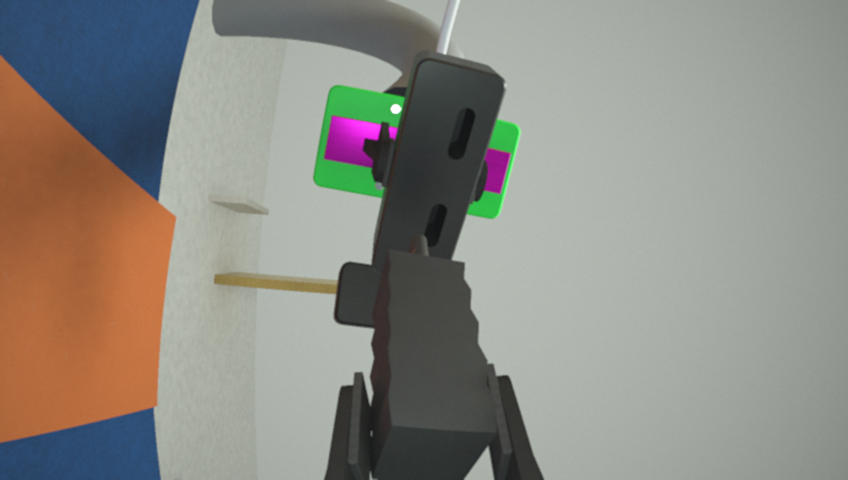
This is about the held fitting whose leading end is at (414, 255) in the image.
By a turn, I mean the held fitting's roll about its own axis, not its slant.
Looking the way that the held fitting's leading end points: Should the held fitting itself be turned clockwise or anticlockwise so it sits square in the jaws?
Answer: Anticlockwise

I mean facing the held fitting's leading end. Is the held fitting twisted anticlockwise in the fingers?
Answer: Yes

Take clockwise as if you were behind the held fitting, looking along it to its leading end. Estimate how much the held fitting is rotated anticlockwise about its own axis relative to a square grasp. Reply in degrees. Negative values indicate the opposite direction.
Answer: -17

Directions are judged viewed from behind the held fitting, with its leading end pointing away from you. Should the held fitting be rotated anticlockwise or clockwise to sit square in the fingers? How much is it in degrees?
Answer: 17 degrees anticlockwise
